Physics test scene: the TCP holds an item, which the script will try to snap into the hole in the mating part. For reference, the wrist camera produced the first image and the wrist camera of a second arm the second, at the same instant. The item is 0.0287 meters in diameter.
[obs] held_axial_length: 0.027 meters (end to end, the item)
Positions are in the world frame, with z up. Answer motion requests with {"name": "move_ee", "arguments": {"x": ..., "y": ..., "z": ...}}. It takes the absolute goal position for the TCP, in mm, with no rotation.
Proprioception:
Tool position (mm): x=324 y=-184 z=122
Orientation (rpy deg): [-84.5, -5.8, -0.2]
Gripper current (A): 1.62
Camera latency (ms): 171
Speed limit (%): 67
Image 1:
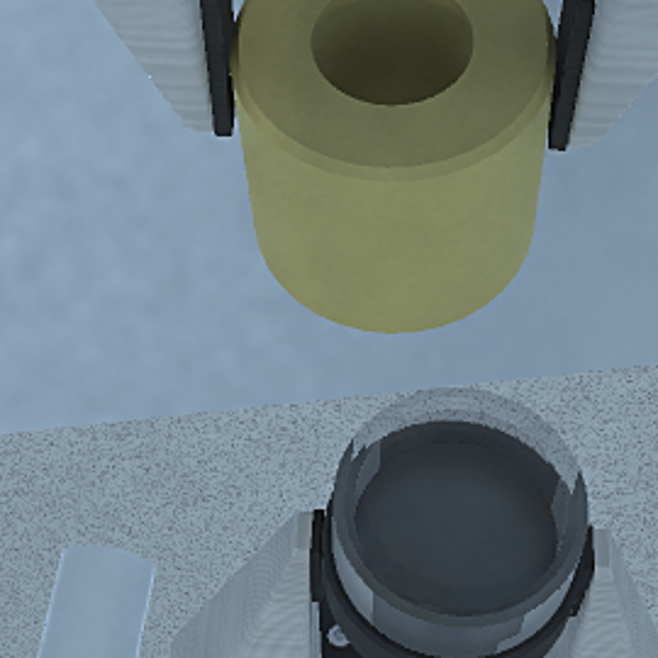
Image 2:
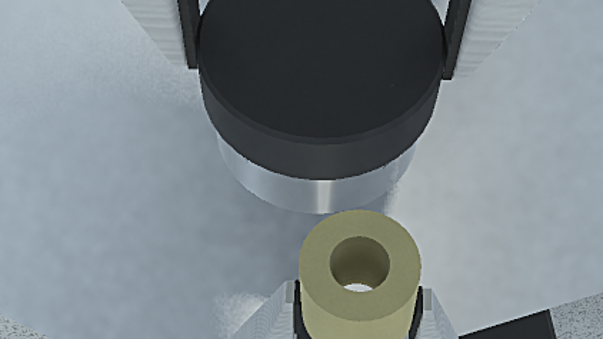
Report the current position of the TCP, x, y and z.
x=324 y=-184 z=122
